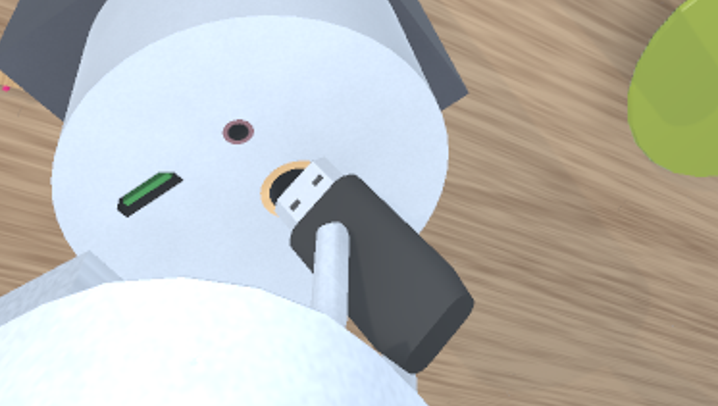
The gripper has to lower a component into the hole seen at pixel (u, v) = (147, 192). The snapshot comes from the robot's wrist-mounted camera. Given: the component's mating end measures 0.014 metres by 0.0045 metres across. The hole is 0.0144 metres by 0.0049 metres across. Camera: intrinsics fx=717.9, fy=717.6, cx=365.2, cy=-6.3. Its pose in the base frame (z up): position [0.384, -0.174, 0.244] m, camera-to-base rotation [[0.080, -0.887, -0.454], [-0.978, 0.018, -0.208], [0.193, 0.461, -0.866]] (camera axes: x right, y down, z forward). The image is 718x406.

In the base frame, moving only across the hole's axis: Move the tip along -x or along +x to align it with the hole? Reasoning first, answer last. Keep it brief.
Move right ≈ -29.6 mm, along [0.01, -1.00, 0.00]
Move to the far side ≈ 5.9 mm, along [-1.00, -0.01, 0.00]
x: -29.6 × 0.01 + 5.9 × -1.0 = -6.2 mm
Answer: -x
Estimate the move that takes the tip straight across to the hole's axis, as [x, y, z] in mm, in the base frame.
[-6.2, 29.5, 0.0]
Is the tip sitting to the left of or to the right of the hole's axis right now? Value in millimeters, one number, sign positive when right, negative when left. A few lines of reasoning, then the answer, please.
Tip at (299, 184), hole at (147, 192)
Gap along the axis ≈ 7.6 mm
Pushed straight in, it lands at (295, 158)
Its miss has a component of 149.7 px right
Scale that way ≈ 5.06 px/mm
Offset = 149.7 / 5.06 = 29.6 mm
Answer: 29.6
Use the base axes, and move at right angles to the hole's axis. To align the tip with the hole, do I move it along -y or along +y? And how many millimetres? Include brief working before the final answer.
Move right ≈ -29.6 mm, along [0.01, -1.00, 0.00]
Move to the far side ≈ 5.9 mm, along [-1.00, -0.01, 0.00]
y: -29.6 × -1.0 + 5.9 × -0.01 = 29.5 mm
Answer: +y, 29.5 mm
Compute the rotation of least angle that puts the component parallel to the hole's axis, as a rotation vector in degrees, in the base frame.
[-26, 0, 0]
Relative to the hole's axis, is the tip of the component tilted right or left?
Left
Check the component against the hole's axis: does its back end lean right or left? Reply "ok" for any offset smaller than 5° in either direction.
Right
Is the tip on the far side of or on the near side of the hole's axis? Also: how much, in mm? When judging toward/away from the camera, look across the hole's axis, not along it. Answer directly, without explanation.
Near side, 5.9 mm
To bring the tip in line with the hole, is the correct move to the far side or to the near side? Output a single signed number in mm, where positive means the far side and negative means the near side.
5.9
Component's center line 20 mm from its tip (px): (361, 250)
